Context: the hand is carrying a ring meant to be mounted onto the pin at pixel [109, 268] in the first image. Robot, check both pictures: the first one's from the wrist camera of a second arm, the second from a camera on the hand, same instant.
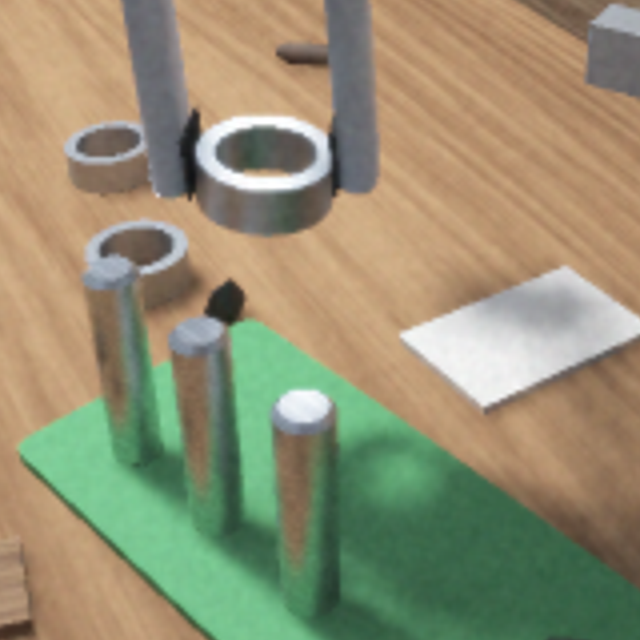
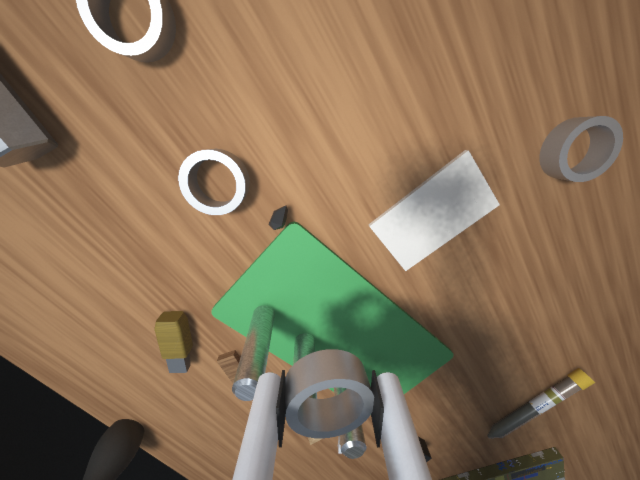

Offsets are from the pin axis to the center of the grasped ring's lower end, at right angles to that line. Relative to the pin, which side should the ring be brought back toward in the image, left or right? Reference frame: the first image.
Left

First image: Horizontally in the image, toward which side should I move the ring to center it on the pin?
The left.

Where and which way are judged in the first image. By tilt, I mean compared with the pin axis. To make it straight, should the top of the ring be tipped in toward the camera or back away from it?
It should be tipped 4 degrees back away from the camera.

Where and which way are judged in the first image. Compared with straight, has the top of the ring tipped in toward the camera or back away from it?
It has tipped 4 degrees in toward the camera.

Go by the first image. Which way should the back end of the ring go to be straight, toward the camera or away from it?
Away from the camera, by 4°.

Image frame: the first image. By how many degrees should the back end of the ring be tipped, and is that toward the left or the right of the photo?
4°, toward the left.

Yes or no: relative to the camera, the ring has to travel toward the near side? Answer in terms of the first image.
Yes
